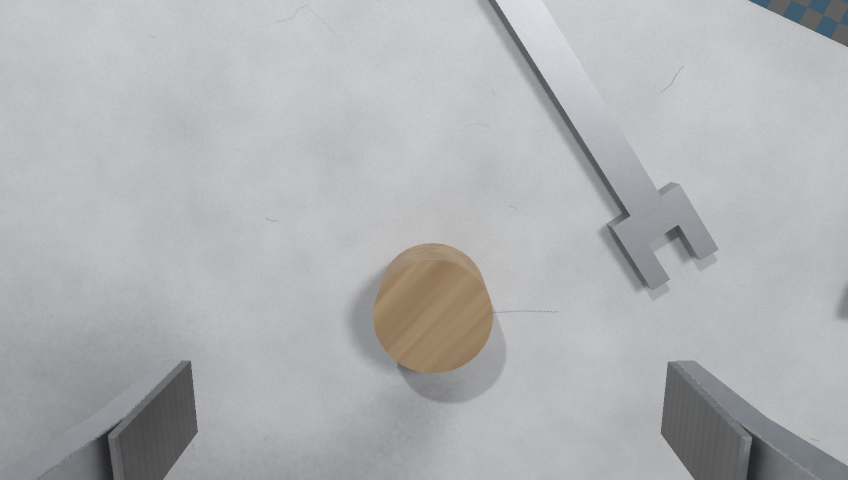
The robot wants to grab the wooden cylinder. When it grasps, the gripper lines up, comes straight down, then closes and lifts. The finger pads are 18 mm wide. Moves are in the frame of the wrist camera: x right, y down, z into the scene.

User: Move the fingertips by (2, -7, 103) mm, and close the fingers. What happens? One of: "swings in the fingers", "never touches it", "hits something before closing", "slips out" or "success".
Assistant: success

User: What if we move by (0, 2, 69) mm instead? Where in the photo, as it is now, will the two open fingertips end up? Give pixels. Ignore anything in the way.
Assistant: (275, 347) and (578, 347)
